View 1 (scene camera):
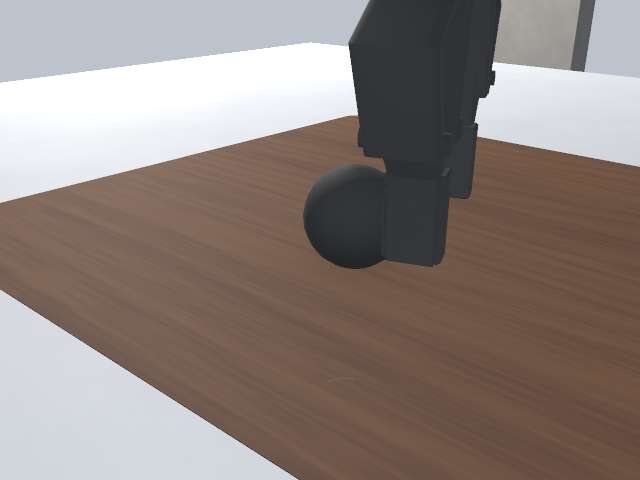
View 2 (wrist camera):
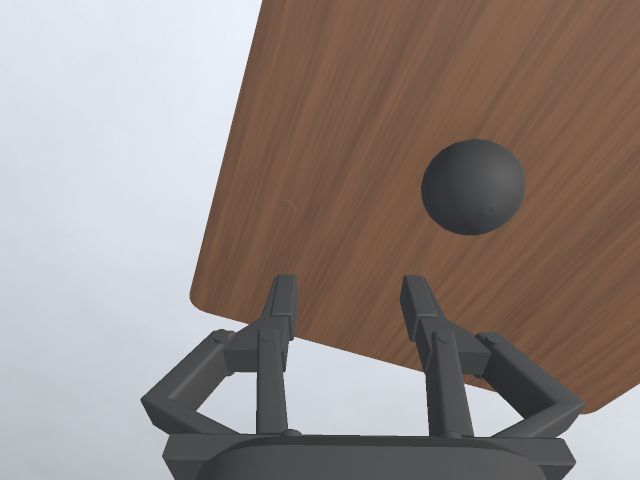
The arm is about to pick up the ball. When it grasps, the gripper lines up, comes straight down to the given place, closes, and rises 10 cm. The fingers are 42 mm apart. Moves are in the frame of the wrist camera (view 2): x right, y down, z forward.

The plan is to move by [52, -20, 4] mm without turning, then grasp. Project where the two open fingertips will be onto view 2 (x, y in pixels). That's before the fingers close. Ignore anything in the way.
[421, 238] and [523, 238]

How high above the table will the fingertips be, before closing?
23 mm

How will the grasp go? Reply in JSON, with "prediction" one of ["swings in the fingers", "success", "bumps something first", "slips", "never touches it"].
{"prediction": "slips"}

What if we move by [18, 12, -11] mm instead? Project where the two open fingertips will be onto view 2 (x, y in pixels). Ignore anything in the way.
[343, 322] and [455, 323]

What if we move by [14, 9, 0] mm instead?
[332, 309] and [436, 310]

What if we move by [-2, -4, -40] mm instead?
[280, 291] and [426, 292]

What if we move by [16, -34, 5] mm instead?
[335, 204] and [435, 204]

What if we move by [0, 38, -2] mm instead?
[297, 383] and [402, 384]

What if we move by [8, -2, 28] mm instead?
[317, 274] and [403, 275]
